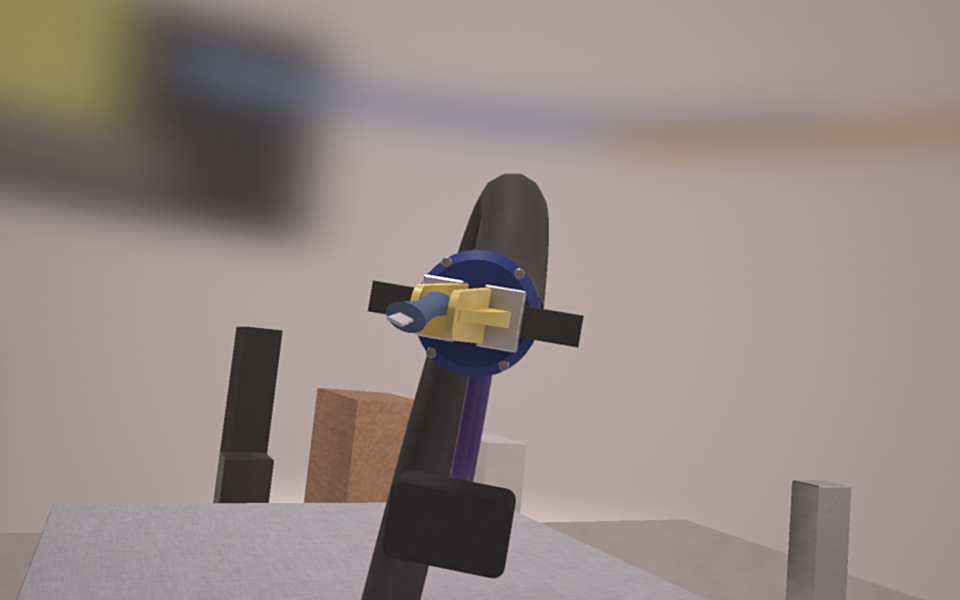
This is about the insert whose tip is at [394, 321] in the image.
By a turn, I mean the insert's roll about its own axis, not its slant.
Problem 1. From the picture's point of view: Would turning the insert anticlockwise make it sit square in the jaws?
yes

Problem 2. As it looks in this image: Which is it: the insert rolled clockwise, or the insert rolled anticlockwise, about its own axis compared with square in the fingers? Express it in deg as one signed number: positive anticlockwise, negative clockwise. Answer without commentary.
-18
